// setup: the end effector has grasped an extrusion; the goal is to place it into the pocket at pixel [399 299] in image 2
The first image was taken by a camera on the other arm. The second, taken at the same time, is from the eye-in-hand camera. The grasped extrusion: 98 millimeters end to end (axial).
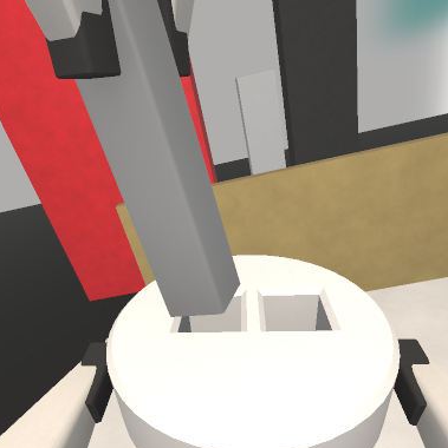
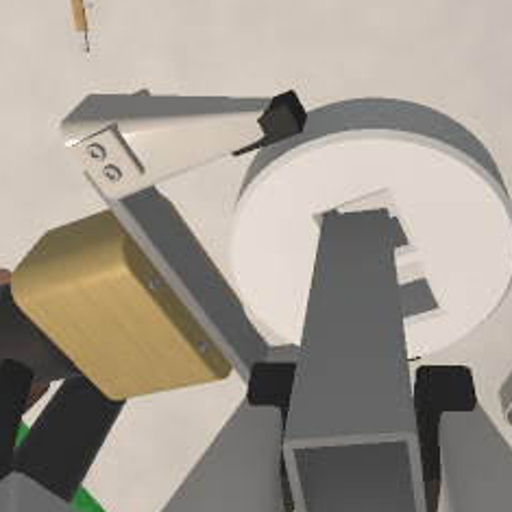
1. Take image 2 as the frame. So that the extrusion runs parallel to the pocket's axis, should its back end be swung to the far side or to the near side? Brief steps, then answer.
If it were straight, the extrusion would be seen about 36° from end-on
It's seen about 22° from end-on
Its back end leans 36 - 22 = 14° to the near side, so its leading end points to the far side
So: far side

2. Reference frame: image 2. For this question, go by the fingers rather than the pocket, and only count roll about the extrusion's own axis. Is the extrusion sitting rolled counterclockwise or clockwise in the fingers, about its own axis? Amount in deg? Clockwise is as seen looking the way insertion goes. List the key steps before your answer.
Across its leading end, its midline runs from (326, 246) to (392, 238)
Square in the fingers, that would run from (326, 242) to (392, 242)
So it's rolled about 7° counterclockwise
So: counterclockwise, 7 degrees

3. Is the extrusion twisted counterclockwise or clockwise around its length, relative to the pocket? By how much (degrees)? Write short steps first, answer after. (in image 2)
Across its leading end, its midline runs from (326, 246) to (392, 238)
Matched to the pocket, that would run from (328, 254) to (390, 230)
So it's rolled about 15° clockwise
So: clockwise, 15 degrees

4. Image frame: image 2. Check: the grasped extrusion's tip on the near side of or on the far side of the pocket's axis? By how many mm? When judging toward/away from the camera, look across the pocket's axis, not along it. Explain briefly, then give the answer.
Image 2: leading end at (359, 242), pocket at (399, 299)
Image 1: leading end at (206, 298), pocket at (294, 307)
Let g be the gap along the axis, d the offset away from image 2's camera, and s the offset to the right in image 2
s ≈ -12.0 mm
In image 2 it looks -17.6 mm out along the axis: 0.67 g + 0.74 d + 0.03 s = -17.6
In image 1 it looks 0.3 mm out along the axis: 0.81 g - 0.1 d + 0.58 s = 0.3
Solving: g = 5.5 mm, d = -28.3 mm
So: near side, 28.3 mm
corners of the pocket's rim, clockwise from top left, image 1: (262, 291), (319, 290), (333, 326), (266, 327)
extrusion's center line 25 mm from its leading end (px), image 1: (183, 231)
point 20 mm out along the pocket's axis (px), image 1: (297, 256)
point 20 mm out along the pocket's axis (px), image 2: (402, 342)
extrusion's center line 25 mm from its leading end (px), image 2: (358, 278)
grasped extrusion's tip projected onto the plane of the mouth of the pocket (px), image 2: (359, 232)
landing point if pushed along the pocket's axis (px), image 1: (207, 311)

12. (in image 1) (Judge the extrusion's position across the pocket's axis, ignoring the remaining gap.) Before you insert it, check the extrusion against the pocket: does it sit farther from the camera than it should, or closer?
Closer

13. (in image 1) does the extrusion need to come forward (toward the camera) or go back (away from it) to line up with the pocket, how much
back, 2.3 mm

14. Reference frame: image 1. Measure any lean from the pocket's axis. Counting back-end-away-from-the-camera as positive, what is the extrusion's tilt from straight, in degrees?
5 degrees
